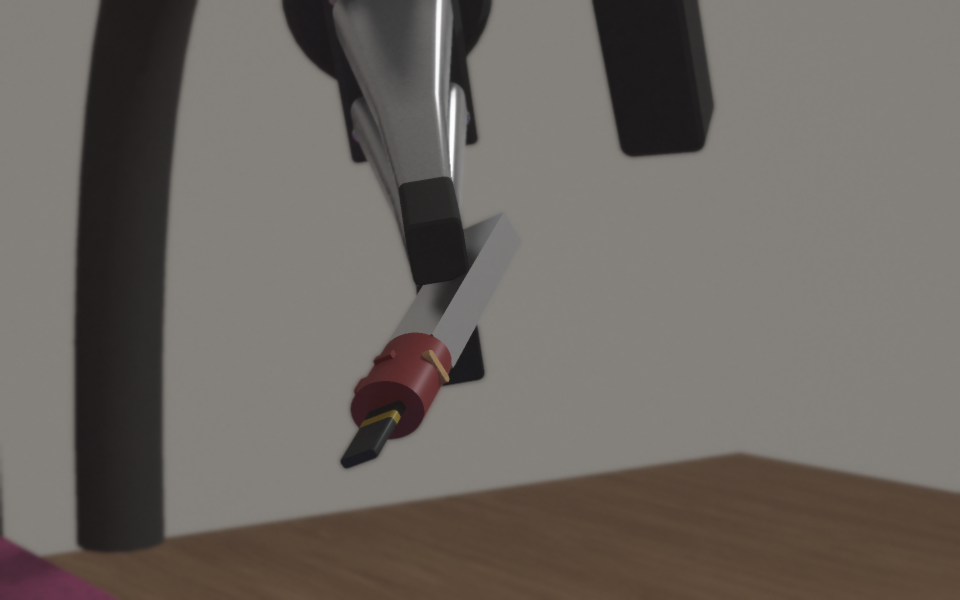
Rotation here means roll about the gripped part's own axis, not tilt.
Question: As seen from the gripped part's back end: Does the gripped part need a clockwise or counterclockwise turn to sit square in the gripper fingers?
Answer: counterclockwise
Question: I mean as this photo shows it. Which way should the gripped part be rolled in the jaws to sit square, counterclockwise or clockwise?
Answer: clockwise
